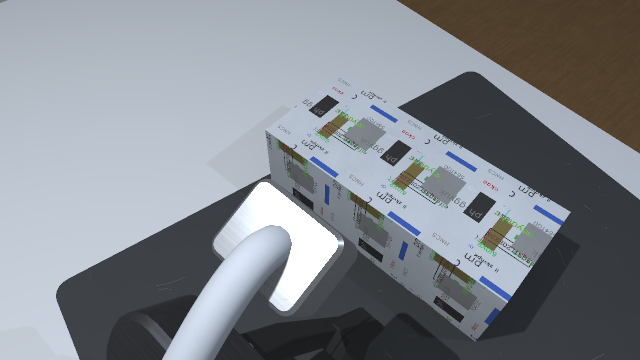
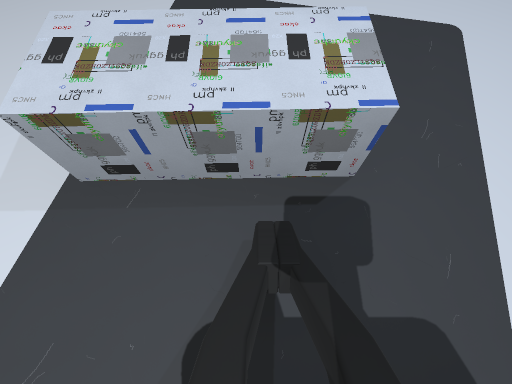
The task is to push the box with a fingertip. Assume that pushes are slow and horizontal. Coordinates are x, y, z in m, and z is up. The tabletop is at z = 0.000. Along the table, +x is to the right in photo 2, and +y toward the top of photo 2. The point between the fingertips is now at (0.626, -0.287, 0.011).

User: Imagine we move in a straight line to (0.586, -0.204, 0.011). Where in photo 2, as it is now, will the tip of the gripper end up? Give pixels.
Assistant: (215, 123)

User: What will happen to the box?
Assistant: It slides along with almost no turn.

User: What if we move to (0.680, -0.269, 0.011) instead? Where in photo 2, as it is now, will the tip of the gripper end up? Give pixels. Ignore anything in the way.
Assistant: (359, 205)

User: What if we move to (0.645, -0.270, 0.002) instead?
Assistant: (301, 212)
